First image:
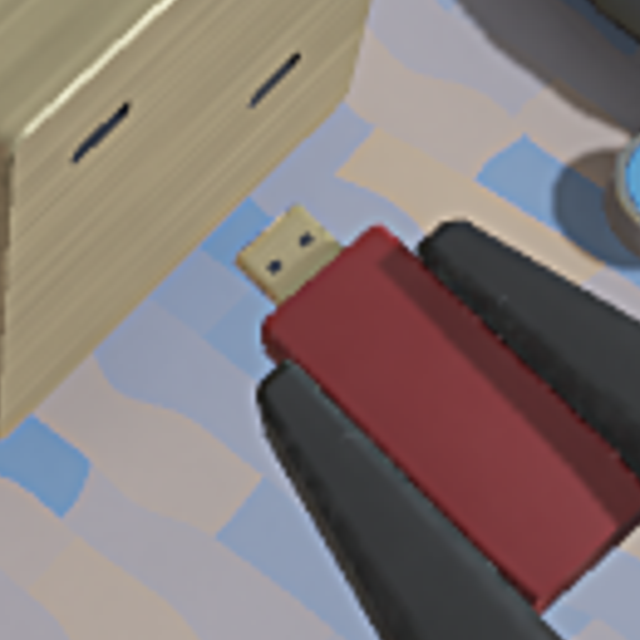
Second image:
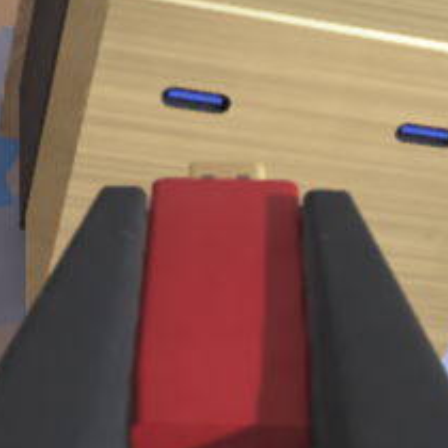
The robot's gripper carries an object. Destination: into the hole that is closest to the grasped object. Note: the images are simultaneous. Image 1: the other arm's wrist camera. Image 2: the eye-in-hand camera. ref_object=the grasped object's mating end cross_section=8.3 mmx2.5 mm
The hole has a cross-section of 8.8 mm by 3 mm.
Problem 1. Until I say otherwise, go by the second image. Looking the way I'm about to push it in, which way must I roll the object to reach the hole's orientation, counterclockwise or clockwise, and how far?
Clockwise, 14°.

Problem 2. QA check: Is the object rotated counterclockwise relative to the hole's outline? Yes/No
Yes

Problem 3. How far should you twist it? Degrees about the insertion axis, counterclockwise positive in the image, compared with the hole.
-14

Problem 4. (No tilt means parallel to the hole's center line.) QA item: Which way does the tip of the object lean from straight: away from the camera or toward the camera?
The tip leans 3° away from the camera.

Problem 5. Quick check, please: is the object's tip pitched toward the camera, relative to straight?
No

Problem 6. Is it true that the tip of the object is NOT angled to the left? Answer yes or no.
yes

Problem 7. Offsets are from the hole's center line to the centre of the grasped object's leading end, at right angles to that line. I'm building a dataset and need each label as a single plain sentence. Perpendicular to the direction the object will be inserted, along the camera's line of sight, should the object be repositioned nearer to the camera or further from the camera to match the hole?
It should be repositioned further from the camera.

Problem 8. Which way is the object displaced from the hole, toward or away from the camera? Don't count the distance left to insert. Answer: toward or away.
toward

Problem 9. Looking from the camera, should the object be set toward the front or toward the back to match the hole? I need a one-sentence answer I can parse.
It should be set toward the back.

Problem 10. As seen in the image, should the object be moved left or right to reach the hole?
Left

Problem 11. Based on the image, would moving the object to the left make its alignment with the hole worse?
No

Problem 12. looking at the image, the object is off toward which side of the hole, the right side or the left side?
the right side
